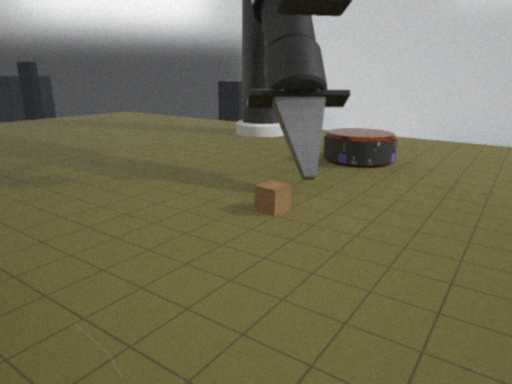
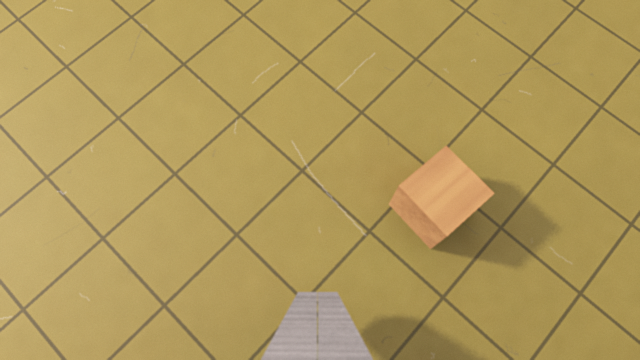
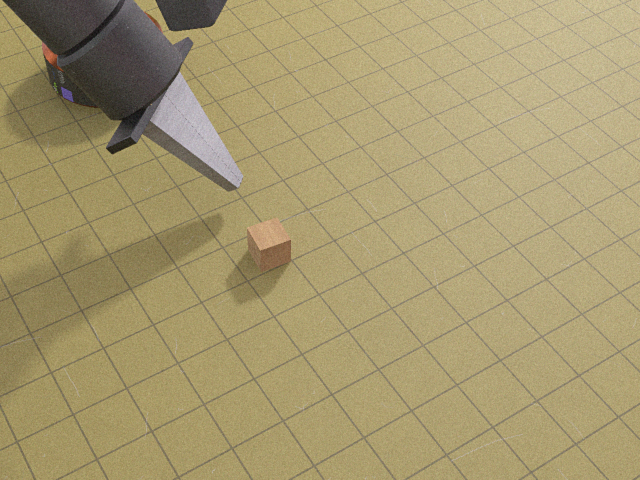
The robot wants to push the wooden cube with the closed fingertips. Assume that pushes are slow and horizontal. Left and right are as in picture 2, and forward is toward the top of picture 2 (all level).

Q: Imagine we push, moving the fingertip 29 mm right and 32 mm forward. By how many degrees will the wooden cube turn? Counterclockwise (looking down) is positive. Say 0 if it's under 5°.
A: -22

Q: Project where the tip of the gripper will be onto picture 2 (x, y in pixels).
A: (411, 193)
